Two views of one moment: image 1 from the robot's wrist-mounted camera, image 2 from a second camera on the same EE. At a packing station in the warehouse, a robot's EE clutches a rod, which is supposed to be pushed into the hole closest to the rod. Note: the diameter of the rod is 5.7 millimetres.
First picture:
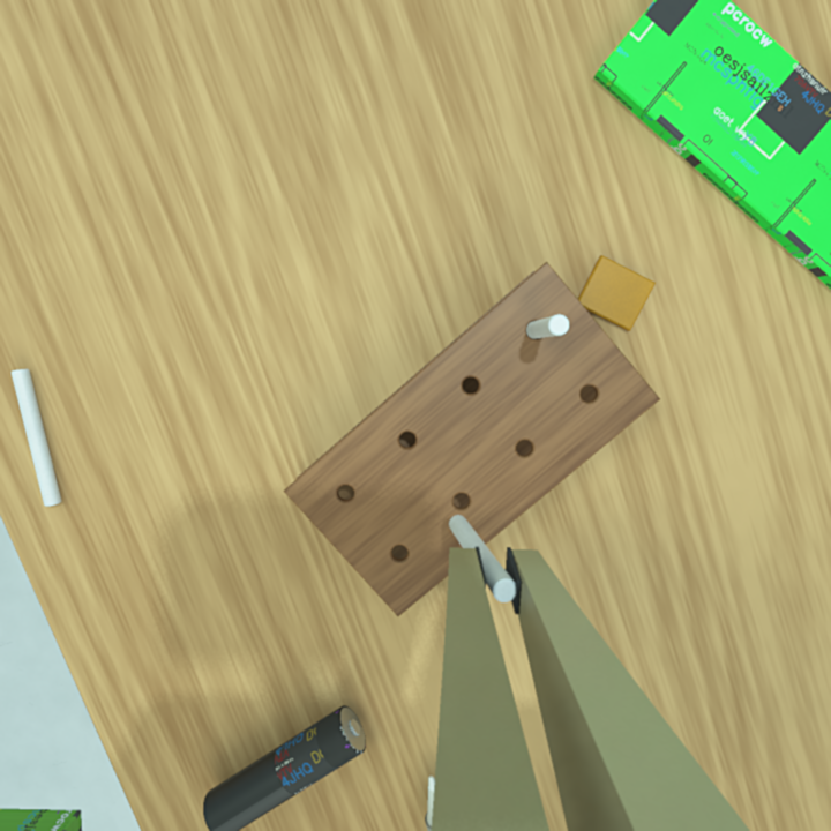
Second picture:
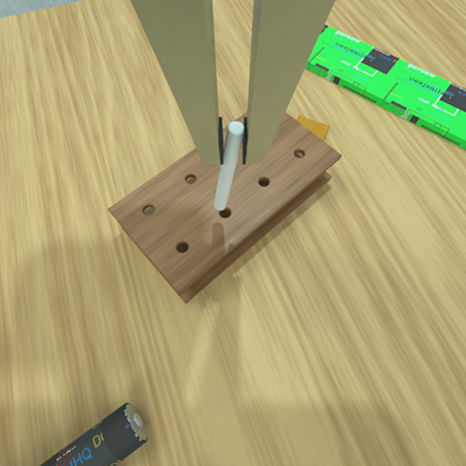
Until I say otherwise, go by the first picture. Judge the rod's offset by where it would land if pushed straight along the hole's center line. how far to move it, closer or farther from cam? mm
closer, 3 mm

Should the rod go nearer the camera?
Yes

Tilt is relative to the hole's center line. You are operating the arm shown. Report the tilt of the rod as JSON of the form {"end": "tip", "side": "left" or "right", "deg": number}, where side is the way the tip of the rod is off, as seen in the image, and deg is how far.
{"end": "tip", "side": "left", "deg": 7.9}

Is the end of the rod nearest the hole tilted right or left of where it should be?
left

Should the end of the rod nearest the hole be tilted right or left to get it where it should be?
right

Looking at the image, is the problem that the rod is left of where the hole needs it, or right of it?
It's left of it.

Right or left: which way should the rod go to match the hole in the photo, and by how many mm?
Right, 3 mm

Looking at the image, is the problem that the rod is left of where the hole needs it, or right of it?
It's left of it.

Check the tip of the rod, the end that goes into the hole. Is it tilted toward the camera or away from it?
Toward the camera
